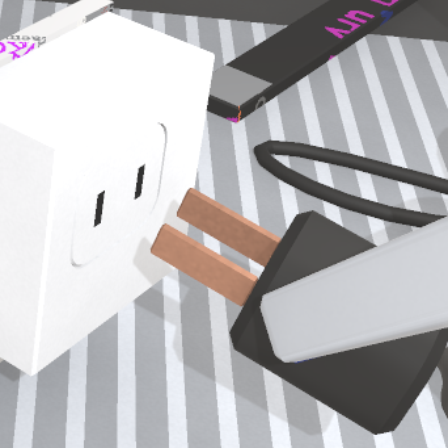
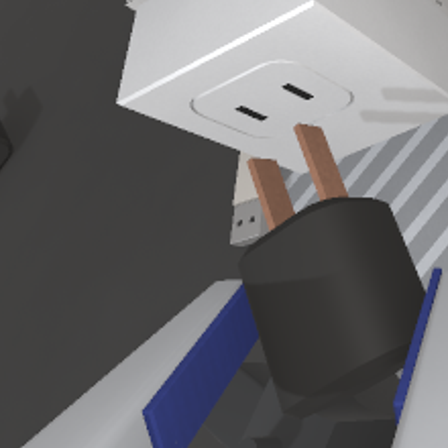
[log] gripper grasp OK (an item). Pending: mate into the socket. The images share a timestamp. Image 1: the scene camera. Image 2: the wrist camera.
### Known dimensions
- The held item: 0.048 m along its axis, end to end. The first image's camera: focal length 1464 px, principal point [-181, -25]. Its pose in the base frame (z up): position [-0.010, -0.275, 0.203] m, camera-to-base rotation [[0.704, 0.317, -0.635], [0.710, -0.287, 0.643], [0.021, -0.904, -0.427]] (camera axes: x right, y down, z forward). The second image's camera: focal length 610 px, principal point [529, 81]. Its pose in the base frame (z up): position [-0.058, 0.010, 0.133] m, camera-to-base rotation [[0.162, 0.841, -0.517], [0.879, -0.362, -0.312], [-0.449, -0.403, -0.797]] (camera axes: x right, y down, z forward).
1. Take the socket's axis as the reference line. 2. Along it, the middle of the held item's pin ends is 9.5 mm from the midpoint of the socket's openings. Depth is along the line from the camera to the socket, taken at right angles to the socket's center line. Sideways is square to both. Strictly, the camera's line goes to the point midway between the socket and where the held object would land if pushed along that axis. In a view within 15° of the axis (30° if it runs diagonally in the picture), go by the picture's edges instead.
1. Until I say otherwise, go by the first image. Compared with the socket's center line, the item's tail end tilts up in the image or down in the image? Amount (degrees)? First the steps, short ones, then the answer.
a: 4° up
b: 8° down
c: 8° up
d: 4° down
Leading end at [169, 218]
30 mm back along its center line: [326, 310]
If it were straight, that would be at [324, 295]
The difference has a component of 12.6 px down in the image
At about 5.96 px/mm, that's 12.6 / 5.96 = 2.1 mm
Its tail end leans asin(2.1 / 30) = 4° that way, so its leading end points up in the image
=> d
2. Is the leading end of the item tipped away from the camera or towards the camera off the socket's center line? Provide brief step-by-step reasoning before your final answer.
If it were straight, the item would be seen about 67° from end-on
It's seen about 85° from end-on
Its tail end leans 85 - 67 = 18° away from the camera, so its leading end points towards the camera
=> Towards
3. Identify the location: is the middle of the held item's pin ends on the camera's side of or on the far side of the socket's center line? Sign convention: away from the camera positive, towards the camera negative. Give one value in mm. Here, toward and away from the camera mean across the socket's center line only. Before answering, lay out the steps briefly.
The first image: leading end at [169, 218], socket at [119, 195]
The second image: leading end at [283, 142], socket at [274, 102]
Let g be the gap along the axis, d the offset away from the first image's camera, and s the offset downward in the first image
s ≈ -0.2 mm
In the first image it looks 9.5 mm out along the axis: 0.9 g + 0.43 d = 9.5
In the second image it looks 2.2 mm across the axis (right is positive): 0.98 d + 0.19 s = 2.2
Solving: g = 9.5 mm, d = 2.3 mm
=> 2.3
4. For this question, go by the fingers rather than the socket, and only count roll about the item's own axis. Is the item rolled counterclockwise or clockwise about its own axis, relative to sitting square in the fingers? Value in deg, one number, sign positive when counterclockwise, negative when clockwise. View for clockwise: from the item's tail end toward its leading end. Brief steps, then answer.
Across its leading end, its midline runs from [163, 231] to [175, 206]
Square in the fingers, that would run from [161, 233] to [177, 203]
So it's rolled about 22° counterclockwise
=> 22
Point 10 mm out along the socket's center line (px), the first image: [166, 218]
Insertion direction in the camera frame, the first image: [-0.70, -0.32, 0.64]
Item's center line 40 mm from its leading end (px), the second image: [354, 338]
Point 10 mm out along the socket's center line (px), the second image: [271, 146]
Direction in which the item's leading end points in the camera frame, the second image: [-0.45, -0.82, 0.36]
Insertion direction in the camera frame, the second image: [-0.16, -0.84, 0.52]
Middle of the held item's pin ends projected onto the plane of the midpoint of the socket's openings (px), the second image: [286, 101]
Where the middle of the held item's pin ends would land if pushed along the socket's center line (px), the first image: [125, 196]
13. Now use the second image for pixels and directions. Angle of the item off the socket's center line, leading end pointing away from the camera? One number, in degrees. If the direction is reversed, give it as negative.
-1
